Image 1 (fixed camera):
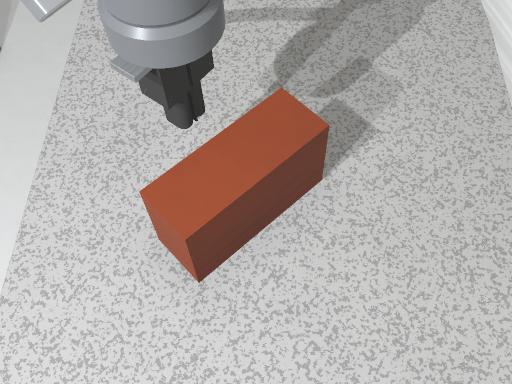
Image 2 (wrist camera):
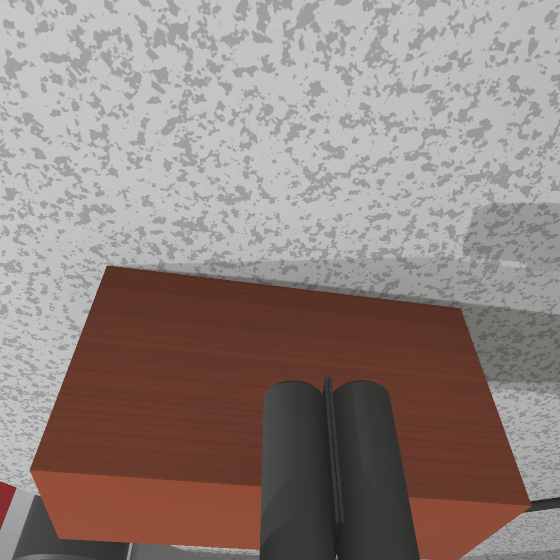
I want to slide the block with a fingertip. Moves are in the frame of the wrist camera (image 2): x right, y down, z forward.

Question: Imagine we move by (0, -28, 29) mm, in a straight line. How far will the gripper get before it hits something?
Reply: All the way

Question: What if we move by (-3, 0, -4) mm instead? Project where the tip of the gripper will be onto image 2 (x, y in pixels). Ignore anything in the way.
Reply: (311, 410)

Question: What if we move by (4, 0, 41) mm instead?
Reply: (325, 372)
